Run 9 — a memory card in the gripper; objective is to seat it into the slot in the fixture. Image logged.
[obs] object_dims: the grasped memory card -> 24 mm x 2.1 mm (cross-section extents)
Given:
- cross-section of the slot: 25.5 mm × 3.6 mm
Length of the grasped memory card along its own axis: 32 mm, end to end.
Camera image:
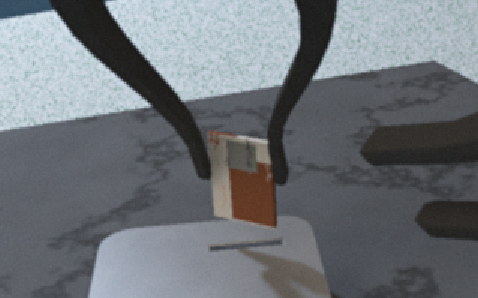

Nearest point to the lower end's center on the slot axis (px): (245, 220)
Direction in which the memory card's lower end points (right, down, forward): [0.02, 0.90, 0.43]

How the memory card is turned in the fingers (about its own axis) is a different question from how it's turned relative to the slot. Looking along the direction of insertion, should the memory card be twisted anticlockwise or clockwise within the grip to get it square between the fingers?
anticlockwise

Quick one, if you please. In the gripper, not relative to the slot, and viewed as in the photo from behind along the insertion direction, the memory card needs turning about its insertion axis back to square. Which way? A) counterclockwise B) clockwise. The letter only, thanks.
A
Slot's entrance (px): (246, 244)
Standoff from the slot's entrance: 10 mm
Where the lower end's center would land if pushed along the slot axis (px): (247, 244)
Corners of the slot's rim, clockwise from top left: (210, 245), (282, 238), (283, 243), (210, 250)
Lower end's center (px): (245, 221)

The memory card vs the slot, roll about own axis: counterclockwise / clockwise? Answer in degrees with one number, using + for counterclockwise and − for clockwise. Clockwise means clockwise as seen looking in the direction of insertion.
-34

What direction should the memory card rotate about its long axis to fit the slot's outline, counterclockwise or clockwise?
Counterclockwise
